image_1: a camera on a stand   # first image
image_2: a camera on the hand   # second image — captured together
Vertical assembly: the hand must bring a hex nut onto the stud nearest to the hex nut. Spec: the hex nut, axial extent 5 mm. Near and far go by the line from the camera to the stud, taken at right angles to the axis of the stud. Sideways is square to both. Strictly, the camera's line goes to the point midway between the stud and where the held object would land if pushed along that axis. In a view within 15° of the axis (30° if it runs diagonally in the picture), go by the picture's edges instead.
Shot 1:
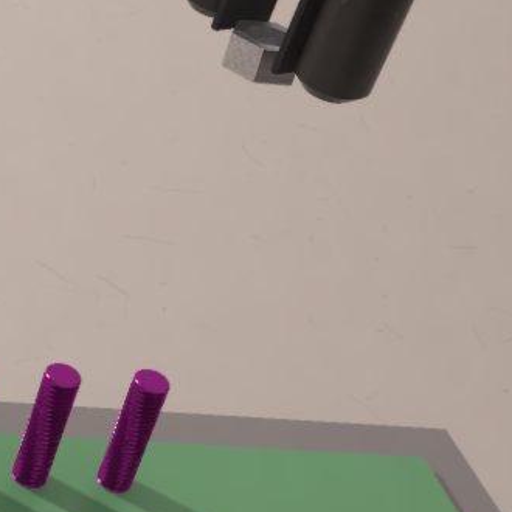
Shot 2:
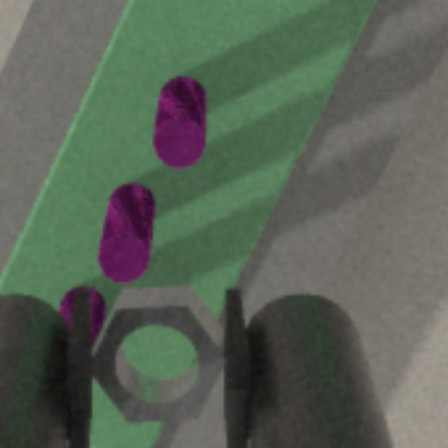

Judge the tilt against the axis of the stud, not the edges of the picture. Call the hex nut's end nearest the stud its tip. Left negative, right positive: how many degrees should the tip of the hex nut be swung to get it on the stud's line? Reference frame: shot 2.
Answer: -3°
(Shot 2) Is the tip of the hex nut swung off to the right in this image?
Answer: Yes.
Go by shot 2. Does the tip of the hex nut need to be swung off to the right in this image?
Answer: No.
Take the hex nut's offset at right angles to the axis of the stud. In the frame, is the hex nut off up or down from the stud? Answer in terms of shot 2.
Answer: down
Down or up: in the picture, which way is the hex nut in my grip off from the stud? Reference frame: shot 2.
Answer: down
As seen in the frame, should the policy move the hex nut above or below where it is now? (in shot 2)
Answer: Above
